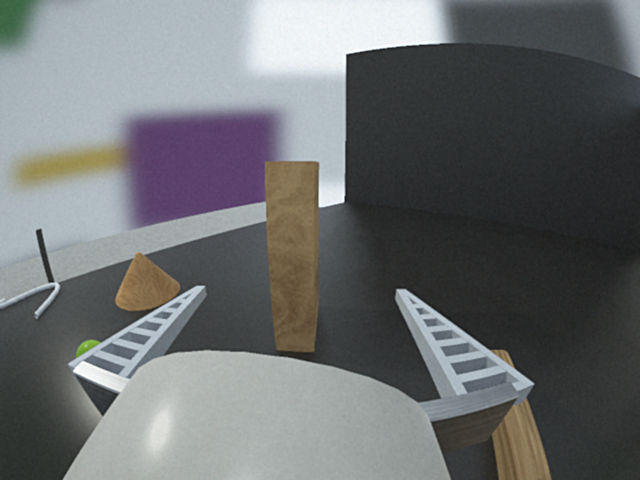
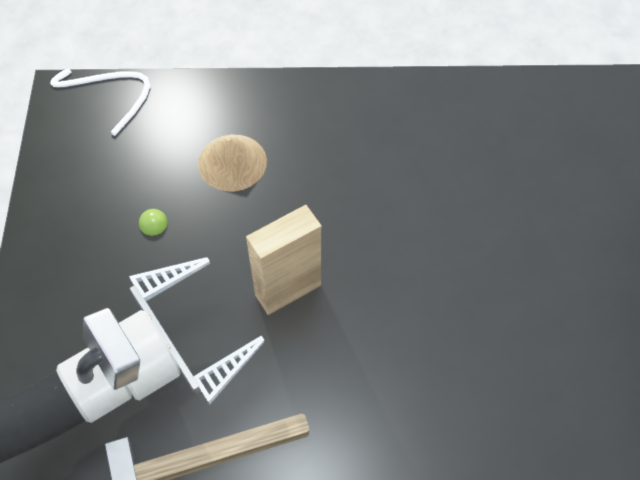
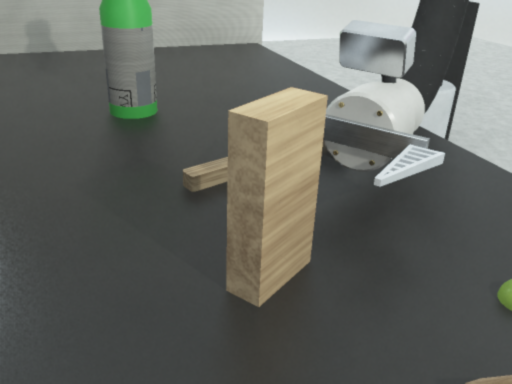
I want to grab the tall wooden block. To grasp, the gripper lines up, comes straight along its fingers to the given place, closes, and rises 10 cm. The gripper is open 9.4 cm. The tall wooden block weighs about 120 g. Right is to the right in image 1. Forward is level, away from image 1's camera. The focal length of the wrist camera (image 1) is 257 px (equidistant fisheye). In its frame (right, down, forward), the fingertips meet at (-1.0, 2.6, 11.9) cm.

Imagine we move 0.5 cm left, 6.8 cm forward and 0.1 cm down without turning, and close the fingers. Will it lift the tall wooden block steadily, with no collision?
Yes
